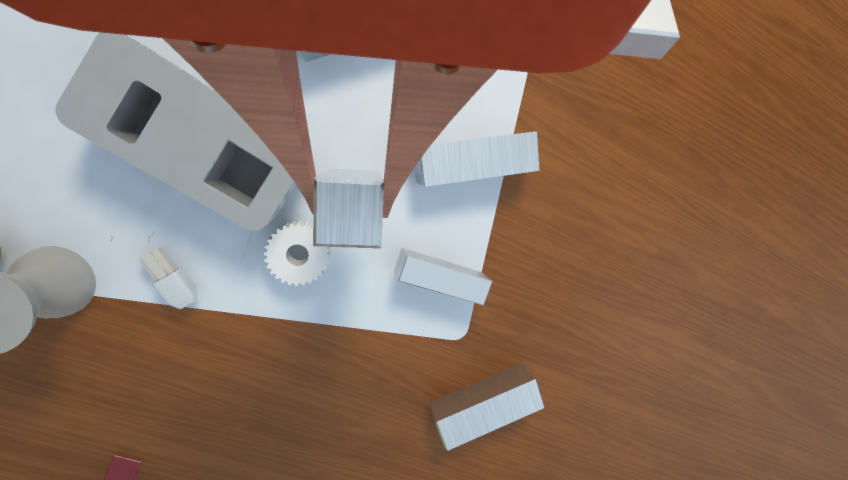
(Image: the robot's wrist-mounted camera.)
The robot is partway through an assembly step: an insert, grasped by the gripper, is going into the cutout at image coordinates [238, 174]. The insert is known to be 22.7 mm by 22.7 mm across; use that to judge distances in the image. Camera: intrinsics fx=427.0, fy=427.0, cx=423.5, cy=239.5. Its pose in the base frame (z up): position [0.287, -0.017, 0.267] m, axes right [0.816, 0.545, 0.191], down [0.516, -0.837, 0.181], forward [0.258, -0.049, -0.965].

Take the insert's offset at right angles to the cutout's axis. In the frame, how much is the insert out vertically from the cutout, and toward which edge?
8.8 mm, toward the bottom edge

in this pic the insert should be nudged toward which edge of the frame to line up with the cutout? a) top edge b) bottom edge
a

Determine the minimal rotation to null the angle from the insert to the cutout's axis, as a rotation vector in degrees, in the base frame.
[-3, 2, 0]

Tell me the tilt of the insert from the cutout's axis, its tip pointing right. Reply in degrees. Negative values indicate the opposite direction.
4

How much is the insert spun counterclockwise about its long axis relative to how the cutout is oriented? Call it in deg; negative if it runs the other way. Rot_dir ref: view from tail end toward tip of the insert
30

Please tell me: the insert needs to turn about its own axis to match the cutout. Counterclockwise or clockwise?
Clockwise

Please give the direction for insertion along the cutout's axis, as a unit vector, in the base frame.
[0.00, 0.00, -1.00]

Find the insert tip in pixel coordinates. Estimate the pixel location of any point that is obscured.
[355, 192]

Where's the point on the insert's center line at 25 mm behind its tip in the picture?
[353, 198]

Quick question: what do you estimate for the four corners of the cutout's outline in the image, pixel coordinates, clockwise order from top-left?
[228, 140], [272, 167], [247, 207], [203, 181]

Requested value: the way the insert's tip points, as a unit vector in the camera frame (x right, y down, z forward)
[-0.13, -0.21, 0.97]

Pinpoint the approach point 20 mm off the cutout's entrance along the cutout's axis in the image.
[227, 176]

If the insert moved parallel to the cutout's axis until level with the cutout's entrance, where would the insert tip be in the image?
[354, 191]

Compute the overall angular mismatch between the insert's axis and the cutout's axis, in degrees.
4
